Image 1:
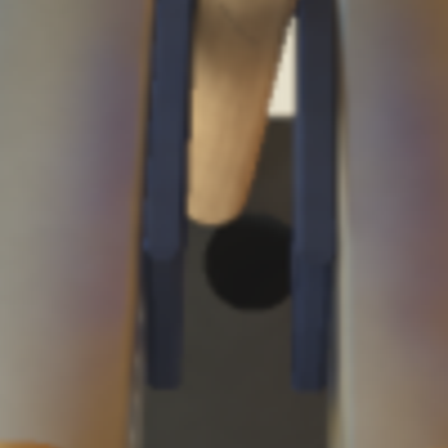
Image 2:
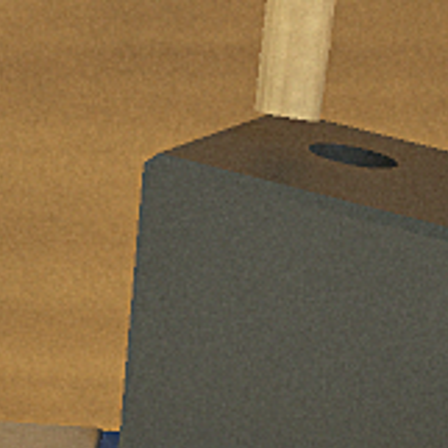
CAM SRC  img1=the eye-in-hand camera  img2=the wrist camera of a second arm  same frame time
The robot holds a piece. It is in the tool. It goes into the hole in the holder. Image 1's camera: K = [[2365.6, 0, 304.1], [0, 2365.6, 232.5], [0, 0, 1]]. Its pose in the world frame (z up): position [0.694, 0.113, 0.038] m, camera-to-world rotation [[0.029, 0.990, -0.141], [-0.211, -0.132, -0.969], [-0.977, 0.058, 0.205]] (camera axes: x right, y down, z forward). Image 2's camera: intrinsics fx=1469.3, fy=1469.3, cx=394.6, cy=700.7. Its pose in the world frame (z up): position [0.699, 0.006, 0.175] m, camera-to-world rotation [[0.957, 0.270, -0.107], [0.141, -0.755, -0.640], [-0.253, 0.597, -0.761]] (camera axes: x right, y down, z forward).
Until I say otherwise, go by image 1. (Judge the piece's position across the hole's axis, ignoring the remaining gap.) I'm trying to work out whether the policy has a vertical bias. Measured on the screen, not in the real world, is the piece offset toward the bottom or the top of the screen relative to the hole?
Top

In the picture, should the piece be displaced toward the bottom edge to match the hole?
Yes

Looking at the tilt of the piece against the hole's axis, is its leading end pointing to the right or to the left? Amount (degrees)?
7.7 degrees left

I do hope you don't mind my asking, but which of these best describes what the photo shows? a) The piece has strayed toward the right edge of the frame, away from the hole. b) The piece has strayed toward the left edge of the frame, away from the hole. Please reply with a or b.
b

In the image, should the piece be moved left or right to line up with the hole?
Right

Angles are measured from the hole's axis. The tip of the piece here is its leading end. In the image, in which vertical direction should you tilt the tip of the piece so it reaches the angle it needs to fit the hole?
Up

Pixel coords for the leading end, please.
(212, 188)

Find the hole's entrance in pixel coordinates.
(253, 261)

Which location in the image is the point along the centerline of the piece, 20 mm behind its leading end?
(226, 109)

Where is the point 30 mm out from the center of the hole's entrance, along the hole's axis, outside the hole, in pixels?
(207, 187)

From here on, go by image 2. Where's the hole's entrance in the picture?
(353, 155)

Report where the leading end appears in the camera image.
(287, 116)

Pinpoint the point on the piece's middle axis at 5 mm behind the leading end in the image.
(296, 38)

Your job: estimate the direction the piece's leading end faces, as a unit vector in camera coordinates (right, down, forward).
[-0.15, 0.91, 0.39]

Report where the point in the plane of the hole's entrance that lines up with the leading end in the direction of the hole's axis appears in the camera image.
(283, 146)

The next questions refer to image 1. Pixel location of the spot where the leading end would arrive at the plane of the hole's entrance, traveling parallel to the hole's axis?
(215, 193)
